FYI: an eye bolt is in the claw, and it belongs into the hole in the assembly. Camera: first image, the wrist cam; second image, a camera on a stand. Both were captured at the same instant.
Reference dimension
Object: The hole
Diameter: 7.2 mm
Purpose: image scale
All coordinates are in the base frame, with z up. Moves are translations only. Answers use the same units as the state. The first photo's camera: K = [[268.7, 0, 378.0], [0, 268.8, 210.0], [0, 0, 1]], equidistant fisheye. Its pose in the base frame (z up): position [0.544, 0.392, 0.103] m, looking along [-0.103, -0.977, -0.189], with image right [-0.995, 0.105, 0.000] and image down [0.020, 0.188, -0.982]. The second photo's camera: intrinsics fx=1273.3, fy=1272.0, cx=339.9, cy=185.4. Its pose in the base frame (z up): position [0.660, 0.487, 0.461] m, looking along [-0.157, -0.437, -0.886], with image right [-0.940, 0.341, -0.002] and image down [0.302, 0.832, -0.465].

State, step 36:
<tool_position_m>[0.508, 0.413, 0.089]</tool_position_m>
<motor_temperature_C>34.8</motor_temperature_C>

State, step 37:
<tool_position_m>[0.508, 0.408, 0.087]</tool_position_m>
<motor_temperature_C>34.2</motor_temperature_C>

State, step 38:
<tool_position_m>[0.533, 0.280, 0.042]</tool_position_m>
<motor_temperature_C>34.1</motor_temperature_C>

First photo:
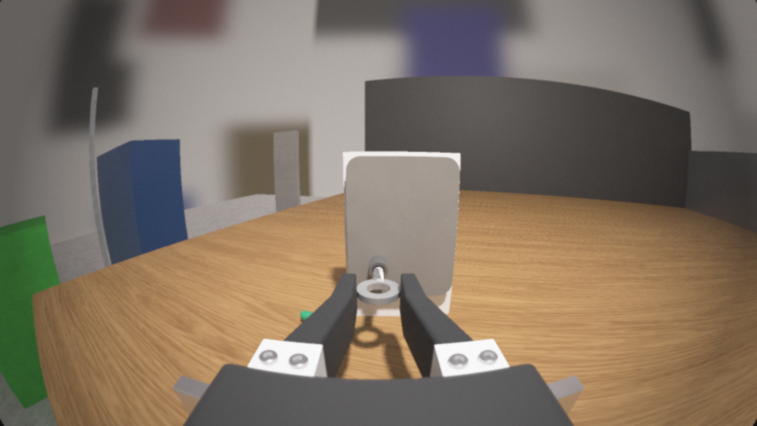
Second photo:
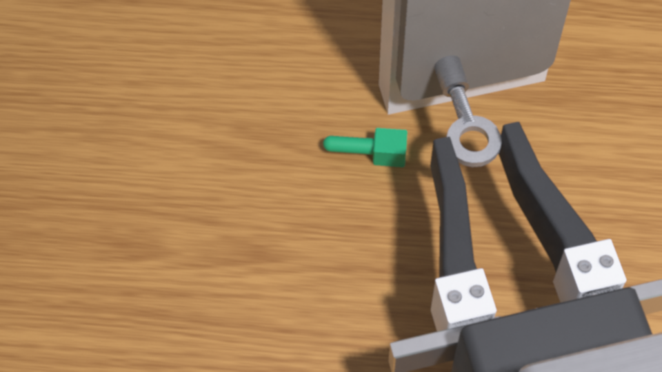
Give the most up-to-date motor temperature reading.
34.1 C
